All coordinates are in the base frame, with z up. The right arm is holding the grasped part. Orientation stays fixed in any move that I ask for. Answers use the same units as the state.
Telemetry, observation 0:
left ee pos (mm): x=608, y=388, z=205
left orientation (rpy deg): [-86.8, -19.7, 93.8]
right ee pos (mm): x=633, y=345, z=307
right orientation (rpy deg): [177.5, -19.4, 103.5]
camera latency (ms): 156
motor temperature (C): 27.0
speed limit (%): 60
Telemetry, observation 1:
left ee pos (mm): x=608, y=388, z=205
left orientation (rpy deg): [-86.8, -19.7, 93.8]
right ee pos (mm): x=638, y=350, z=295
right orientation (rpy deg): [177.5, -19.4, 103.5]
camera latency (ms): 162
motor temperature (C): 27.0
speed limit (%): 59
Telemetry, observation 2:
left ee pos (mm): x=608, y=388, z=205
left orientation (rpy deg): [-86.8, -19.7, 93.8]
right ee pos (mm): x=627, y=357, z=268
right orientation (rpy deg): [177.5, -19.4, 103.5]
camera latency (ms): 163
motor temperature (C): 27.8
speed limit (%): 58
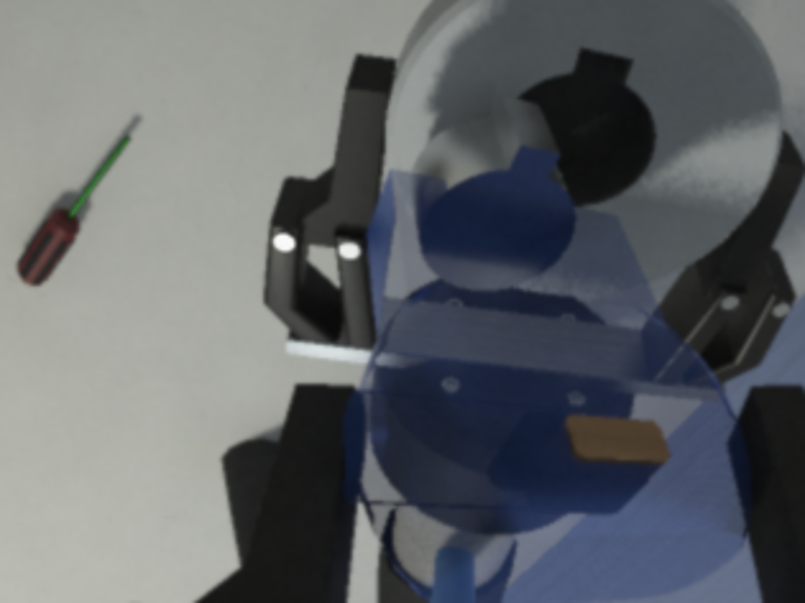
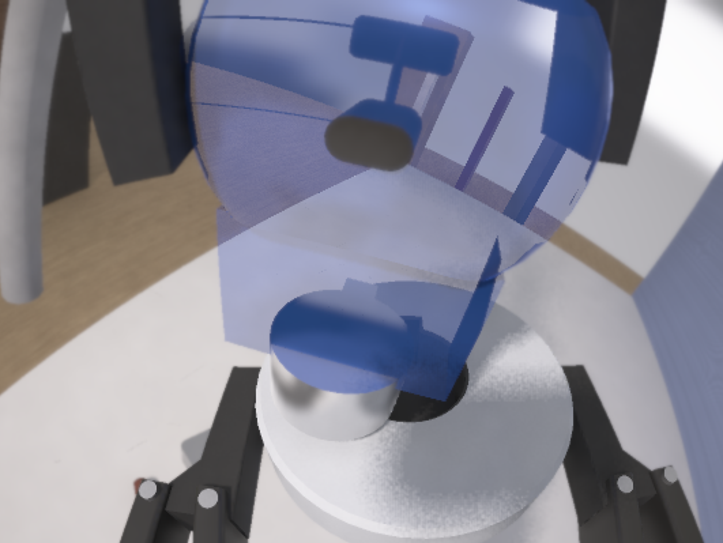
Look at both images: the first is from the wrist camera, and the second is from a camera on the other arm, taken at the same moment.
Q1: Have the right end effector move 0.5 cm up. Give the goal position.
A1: x=627, y=357, z=273
